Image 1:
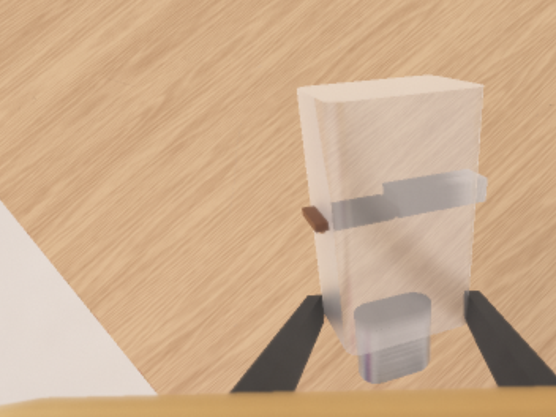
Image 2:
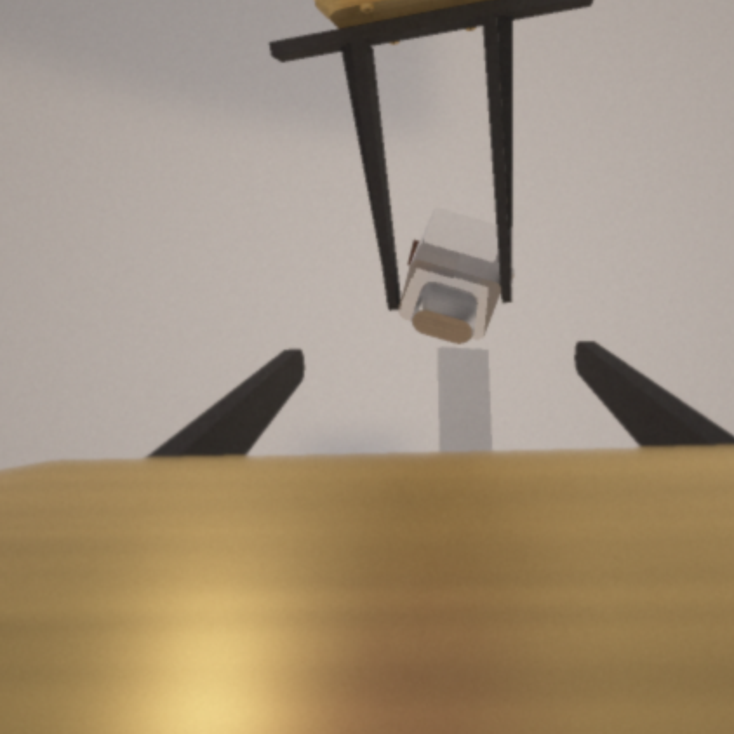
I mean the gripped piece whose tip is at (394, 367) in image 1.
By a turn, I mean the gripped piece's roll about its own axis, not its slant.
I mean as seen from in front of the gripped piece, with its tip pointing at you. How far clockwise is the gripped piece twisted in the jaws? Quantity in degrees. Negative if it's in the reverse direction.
23

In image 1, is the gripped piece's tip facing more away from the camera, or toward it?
Away

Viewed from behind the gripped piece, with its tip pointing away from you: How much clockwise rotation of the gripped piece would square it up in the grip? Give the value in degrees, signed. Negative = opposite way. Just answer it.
23
